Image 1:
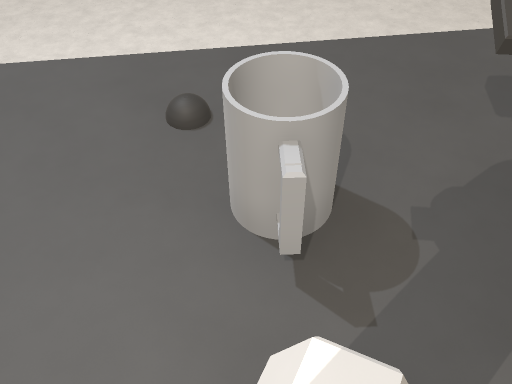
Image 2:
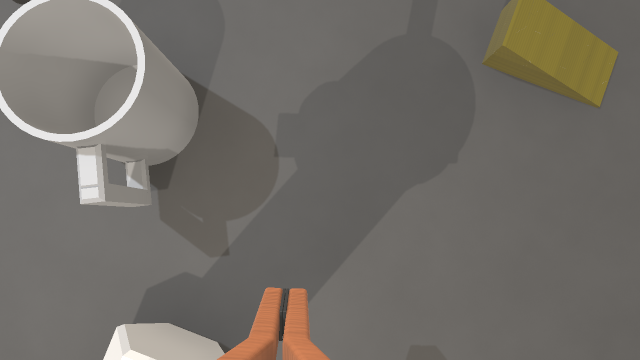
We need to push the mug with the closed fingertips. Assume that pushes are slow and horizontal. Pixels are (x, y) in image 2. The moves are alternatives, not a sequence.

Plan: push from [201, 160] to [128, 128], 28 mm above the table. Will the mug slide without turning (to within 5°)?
No

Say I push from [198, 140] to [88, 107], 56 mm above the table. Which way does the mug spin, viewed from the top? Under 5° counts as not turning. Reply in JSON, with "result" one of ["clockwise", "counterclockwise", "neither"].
{"result": "clockwise"}

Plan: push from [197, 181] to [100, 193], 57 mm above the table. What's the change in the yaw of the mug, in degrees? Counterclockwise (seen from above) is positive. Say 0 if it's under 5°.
-23
